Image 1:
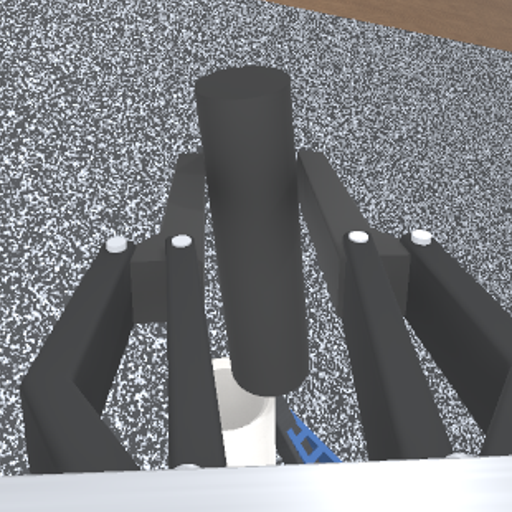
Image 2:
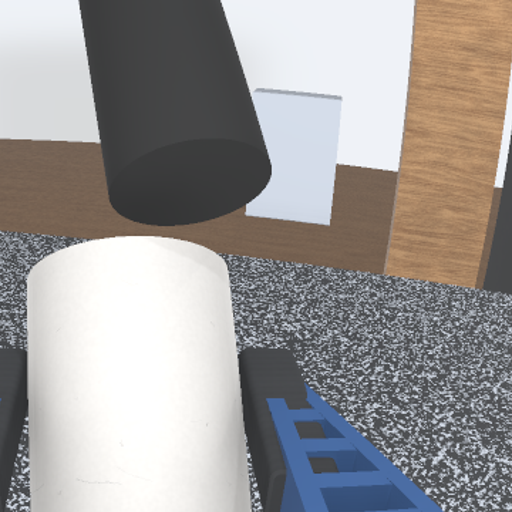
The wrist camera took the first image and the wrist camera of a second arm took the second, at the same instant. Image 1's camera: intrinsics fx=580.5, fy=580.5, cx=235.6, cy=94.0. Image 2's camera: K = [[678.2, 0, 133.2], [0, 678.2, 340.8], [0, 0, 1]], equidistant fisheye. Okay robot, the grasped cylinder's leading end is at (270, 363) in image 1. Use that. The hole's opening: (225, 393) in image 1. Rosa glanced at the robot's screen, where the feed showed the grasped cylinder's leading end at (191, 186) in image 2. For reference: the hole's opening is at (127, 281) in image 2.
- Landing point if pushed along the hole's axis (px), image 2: (197, 249)
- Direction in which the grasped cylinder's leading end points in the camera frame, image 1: [0.10, 0.93, 0.36]
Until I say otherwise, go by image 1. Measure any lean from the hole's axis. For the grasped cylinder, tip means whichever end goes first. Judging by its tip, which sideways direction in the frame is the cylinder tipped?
Right
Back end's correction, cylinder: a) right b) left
a
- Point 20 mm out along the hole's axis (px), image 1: (223, 351)
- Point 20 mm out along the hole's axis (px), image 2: (122, 192)
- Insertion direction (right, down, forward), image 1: [0.03, 0.95, 0.30]
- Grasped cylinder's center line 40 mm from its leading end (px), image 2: (155, 32)
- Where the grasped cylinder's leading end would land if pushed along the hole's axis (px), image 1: (270, 390)
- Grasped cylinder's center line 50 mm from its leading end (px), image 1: (259, 258)
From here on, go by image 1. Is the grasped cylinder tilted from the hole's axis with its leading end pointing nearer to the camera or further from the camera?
Further
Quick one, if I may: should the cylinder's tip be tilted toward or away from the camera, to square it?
Toward
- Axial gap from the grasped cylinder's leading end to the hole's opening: 1.31 cm
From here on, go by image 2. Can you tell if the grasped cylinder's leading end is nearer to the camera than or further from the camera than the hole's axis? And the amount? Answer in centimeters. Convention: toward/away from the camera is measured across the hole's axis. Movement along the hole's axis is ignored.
Nearer, 1.21 cm
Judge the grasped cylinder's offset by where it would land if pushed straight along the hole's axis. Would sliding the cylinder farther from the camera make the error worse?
No
